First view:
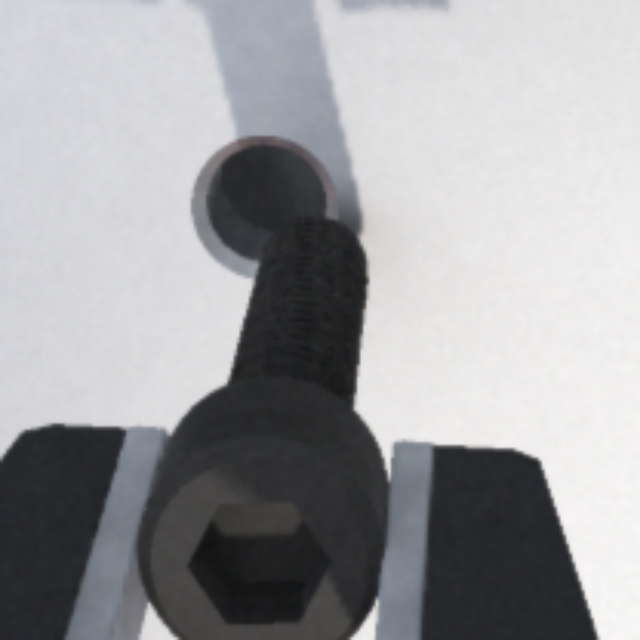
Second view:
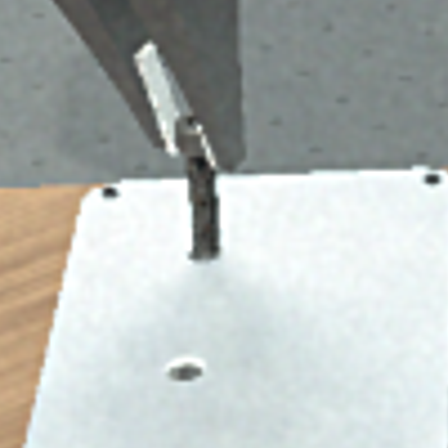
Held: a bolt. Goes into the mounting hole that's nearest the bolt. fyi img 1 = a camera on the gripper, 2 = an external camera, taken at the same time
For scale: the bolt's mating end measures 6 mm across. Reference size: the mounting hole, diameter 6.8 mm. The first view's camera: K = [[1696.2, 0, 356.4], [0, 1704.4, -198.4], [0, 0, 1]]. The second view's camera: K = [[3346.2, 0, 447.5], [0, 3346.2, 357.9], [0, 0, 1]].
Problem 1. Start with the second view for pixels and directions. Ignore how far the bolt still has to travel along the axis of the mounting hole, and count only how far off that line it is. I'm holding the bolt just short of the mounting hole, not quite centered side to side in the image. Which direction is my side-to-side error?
Rightward.
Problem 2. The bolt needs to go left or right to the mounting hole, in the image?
Left
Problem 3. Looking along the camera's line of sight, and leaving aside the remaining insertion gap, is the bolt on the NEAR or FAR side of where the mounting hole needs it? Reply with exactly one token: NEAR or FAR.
NEAR
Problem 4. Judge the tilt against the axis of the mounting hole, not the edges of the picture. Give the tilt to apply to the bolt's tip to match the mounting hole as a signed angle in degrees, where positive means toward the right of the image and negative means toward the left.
+1.7°
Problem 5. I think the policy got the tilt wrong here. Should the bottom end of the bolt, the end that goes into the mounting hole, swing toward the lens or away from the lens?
toward
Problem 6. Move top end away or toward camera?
away
